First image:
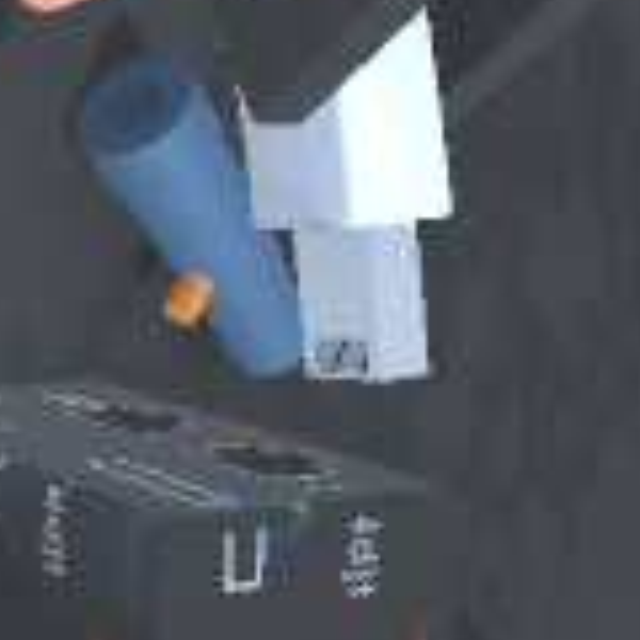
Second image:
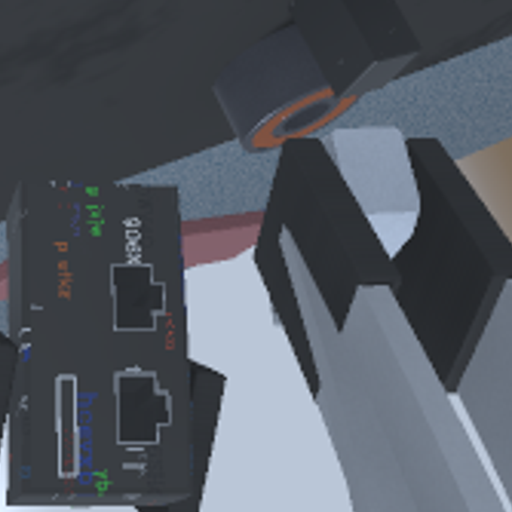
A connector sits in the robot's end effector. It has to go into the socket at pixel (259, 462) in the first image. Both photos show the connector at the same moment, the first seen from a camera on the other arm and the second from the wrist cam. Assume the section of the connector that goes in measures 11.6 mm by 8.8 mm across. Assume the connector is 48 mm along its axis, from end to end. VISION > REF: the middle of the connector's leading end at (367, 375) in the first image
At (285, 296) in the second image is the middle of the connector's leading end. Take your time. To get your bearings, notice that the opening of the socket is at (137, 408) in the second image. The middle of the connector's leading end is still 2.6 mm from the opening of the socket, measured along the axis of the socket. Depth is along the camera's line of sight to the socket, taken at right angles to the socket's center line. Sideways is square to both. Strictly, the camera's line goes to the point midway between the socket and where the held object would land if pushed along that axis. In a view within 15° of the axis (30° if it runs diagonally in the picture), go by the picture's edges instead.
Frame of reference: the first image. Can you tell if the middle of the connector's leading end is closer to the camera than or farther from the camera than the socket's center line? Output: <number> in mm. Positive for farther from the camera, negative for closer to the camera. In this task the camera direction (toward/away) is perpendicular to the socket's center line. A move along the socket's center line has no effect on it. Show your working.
The first image: tip at (367, 375), socket at (259, 462)
The second image: tip at (285, 296), socket at (137, 408)
Let g be the gap along the axis, d the offset away from the first image's camera, and s the offset to the right in the first image
s ≈ 9.9 mm
In the first image it looks 9.1 mm out along the axis: 0.98 g + 0.2 d - 0.01 s = 9.1
In the second image it looks 34.3 mm out along the axis: 0.32 g + 0.92 d + 0.24 s = 34.3
Solving: g = 2.5 mm, d = 33.8 mm
=> 33.8
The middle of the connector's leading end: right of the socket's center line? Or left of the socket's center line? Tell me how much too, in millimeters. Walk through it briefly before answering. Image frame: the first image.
Tip at (367, 375), socket at (259, 462)
Gap along the axis ≈ 2.6 mm
Pushed straight in, it lands at (366, 401)
Its miss has a component of 103.4 px right
Scale that way ≈ 10.44 px/mm
Offset = 103.4 / 10.44 = 9.9 mm
=> 9.9 mm right
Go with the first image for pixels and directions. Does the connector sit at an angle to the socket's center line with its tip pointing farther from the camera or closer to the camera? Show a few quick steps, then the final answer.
If it were straight, the connector would be seen about 81° from end-on
It's seen about 83° from end-on
Its back end leans 83 - 81 = 2° farther from the camera, so its tip points closer to the camera
=> closer
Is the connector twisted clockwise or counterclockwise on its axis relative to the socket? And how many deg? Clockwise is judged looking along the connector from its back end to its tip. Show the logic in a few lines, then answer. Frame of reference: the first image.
Across its tip, its midline runs from (335, 380) to (397, 370)
Matched to the socket, that would run from (334, 380) to (399, 370)
So it's rolled about 3° counterclockwise
=> 3° counterclockwise
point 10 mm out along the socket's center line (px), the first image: (262, 342)
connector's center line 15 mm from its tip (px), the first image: (353, 222)
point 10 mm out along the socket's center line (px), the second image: (151, 396)
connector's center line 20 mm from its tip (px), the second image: (319, 250)
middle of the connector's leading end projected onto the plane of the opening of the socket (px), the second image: (280, 300)
